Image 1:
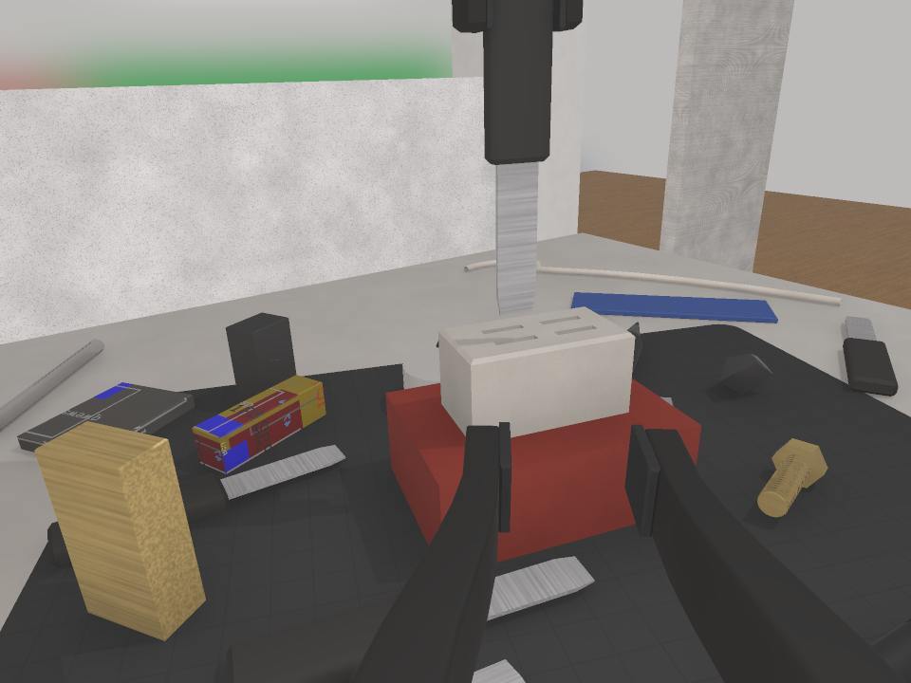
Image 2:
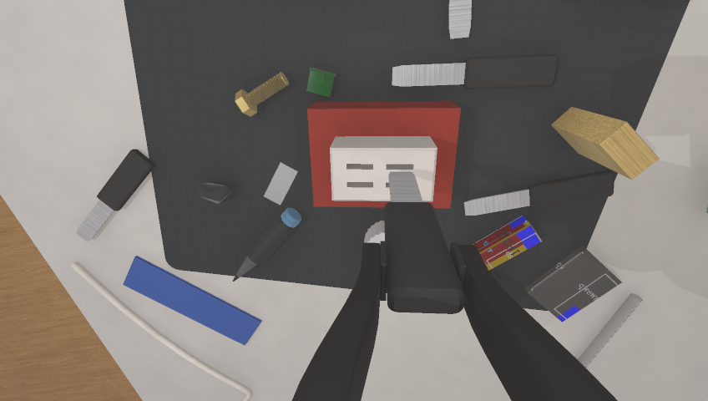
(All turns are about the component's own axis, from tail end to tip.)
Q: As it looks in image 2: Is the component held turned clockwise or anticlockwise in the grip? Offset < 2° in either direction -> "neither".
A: neither
